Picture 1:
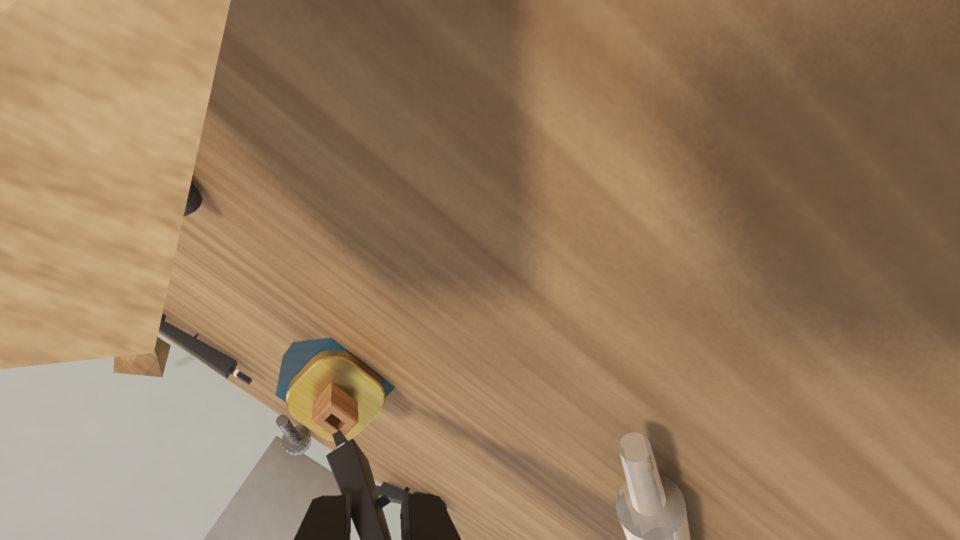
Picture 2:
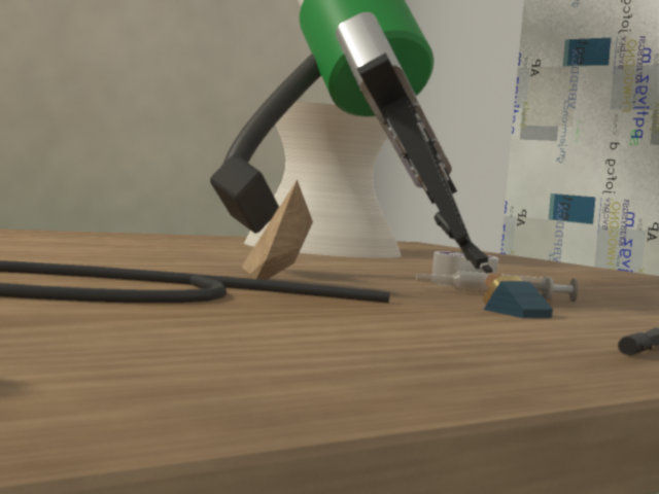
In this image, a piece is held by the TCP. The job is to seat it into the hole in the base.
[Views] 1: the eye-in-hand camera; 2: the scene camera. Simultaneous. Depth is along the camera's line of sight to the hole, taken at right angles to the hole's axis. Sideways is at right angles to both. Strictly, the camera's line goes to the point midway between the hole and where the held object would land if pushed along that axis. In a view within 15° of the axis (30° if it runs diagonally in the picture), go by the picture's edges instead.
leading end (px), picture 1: (340, 437)
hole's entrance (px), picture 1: (335, 422)
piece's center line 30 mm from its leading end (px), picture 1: (373, 531)
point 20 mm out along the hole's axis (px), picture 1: (334, 479)
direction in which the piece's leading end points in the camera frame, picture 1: [-0.37, -0.30, 0.88]
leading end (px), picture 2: (489, 271)
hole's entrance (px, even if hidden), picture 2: (492, 277)
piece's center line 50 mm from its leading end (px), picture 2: (444, 221)
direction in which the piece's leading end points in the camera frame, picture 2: [0.37, 0.51, -0.77]
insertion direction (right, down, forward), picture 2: [0.43, 0.63, -0.64]
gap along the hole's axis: 4 mm
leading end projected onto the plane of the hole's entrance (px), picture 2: (494, 277)
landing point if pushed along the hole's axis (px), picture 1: (340, 426)
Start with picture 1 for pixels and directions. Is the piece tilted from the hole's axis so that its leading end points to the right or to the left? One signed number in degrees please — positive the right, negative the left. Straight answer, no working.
-10
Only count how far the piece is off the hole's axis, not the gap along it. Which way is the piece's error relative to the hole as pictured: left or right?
Right
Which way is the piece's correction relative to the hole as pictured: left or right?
Left
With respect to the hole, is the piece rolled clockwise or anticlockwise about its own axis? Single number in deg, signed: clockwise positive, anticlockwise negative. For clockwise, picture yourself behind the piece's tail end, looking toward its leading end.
19
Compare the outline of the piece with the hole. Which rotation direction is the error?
Clockwise
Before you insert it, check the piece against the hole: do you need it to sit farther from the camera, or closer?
Closer
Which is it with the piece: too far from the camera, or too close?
Too far from the camera, 1 mm.
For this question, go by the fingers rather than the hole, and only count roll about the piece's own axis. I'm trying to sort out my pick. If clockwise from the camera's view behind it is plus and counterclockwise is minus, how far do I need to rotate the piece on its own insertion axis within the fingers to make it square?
32°
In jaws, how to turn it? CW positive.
+32°
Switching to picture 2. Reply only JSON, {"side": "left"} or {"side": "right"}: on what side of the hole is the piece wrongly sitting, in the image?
{"side": "right"}
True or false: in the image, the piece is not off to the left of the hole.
True
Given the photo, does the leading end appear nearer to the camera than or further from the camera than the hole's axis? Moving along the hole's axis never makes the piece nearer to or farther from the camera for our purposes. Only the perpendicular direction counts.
further
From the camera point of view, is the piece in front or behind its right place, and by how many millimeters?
Behind, 1 mm
